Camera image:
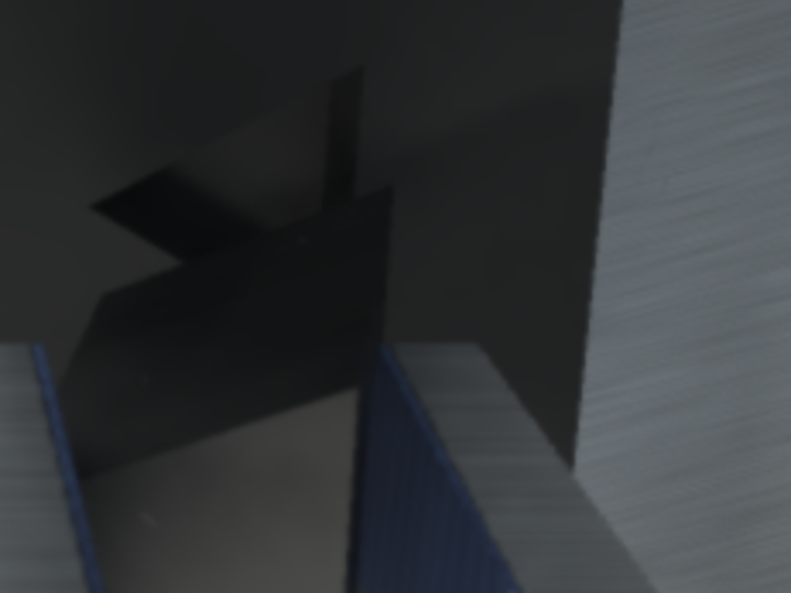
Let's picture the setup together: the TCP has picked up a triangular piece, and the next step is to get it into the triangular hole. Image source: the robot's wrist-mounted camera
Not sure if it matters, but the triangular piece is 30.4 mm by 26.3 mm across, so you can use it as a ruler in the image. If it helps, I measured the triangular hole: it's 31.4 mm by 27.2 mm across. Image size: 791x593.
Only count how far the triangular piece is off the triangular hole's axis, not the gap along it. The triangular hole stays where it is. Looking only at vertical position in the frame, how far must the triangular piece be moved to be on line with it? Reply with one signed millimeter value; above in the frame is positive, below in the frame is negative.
+5 mm

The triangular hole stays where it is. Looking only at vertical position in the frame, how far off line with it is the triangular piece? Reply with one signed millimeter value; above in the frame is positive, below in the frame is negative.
-5 mm

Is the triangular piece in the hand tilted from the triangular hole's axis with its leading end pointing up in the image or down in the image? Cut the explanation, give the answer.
Up

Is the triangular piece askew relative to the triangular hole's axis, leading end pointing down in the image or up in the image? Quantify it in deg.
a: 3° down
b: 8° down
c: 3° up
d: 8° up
c

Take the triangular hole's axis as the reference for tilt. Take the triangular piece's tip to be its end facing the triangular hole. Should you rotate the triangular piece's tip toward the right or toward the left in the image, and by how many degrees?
Toward the left, 21°

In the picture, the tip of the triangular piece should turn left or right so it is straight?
left

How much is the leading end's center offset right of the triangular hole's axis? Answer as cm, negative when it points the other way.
-0.2

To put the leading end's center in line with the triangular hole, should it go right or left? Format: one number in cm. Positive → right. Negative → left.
0.2

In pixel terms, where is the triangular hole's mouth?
[264, 210]

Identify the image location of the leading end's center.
[286, 321]

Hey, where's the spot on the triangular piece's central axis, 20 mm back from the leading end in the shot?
[259, 422]

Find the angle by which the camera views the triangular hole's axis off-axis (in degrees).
25

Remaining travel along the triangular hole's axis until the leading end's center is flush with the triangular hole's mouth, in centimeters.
1.7 cm

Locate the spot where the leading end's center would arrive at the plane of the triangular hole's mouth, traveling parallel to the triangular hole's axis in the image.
[244, 256]

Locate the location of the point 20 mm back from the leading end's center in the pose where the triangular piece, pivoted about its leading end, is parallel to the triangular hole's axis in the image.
[349, 417]
